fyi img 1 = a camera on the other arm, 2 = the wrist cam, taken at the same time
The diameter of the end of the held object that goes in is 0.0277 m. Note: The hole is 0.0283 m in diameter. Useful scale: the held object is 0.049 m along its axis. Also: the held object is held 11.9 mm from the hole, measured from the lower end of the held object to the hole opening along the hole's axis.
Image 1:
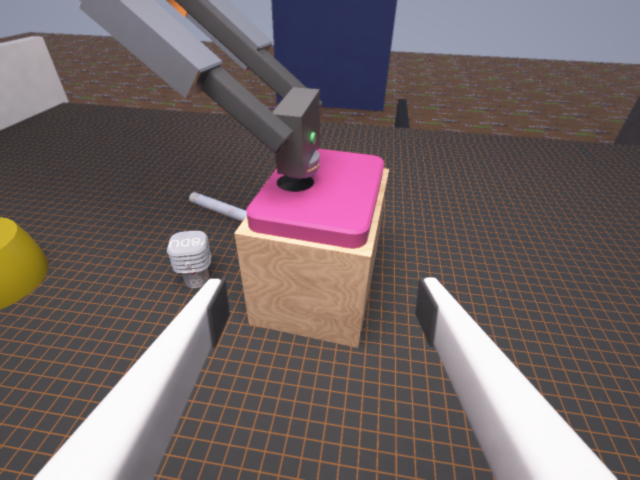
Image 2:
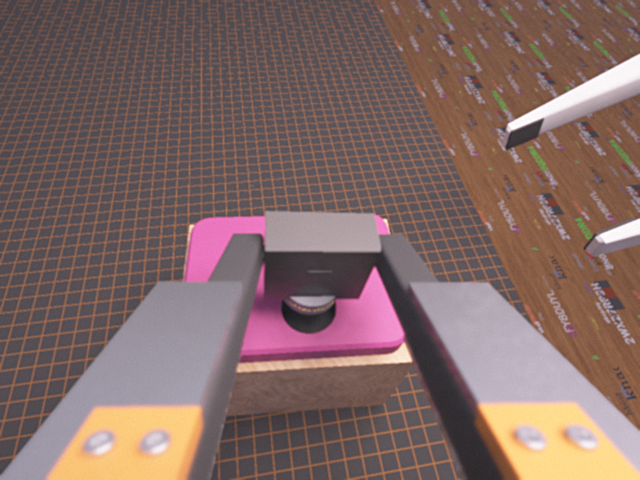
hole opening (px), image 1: (295, 182)
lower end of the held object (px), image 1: (300, 168)
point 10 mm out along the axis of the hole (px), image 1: (295, 169)
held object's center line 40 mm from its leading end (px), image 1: (297, 114)
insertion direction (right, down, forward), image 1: [-0.02, 0.79, 0.62]
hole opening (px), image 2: (308, 307)
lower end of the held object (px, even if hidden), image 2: (309, 289)
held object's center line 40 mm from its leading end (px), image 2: (320, 243)
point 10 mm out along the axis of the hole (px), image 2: (309, 298)
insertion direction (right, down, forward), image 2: [-0.05, 0.57, 0.82]
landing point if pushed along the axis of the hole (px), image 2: (308, 300)
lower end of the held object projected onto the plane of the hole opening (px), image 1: (300, 182)

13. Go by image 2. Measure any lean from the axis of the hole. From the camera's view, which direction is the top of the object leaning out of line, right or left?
Right

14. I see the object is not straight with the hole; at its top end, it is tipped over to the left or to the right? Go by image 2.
It is tipped to the right.

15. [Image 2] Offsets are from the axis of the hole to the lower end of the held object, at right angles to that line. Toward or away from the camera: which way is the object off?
Away from the camera

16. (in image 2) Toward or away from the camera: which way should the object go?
Toward the camera

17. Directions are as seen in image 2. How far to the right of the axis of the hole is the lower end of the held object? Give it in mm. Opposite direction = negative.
-0.5

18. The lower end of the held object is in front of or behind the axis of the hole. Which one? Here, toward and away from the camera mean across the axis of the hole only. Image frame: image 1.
in front

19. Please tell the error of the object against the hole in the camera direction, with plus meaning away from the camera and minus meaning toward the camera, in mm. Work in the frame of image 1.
-1.2 mm
